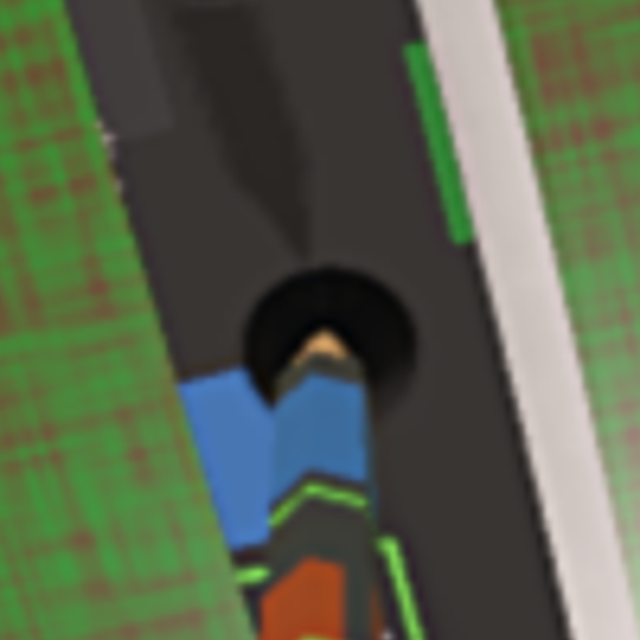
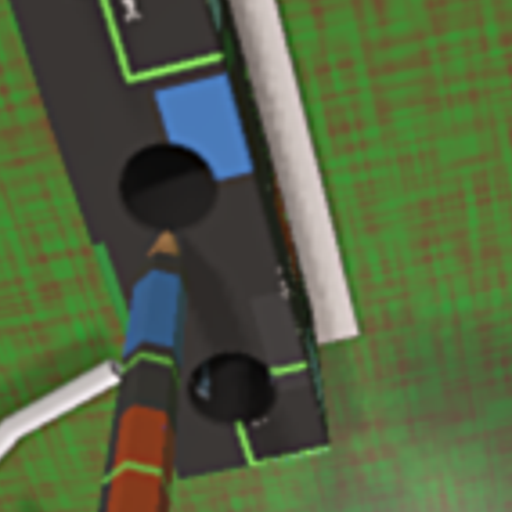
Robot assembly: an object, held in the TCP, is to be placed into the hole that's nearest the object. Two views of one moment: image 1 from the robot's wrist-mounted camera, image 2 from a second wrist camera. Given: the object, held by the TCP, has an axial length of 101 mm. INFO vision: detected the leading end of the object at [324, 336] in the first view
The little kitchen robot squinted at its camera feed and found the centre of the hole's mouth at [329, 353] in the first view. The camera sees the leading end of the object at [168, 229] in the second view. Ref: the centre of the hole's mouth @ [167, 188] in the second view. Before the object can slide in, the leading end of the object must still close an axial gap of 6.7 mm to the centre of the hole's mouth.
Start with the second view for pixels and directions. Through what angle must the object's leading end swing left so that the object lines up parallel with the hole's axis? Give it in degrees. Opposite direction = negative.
0
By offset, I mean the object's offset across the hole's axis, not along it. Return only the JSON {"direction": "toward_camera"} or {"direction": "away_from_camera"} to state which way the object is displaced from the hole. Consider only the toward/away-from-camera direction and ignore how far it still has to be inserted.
{"direction": "away_from_camera"}
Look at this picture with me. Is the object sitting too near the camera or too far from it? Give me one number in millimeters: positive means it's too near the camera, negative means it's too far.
-4 mm
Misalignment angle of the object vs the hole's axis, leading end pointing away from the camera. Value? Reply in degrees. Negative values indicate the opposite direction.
0
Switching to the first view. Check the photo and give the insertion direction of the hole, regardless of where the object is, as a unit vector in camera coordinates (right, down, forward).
[0.00, -0.31, 0.95]
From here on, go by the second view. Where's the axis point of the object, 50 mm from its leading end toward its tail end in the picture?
[143, 431]
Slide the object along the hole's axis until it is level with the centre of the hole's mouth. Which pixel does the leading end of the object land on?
[171, 210]
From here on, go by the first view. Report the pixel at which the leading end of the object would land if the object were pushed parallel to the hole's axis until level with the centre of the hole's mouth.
[324, 311]
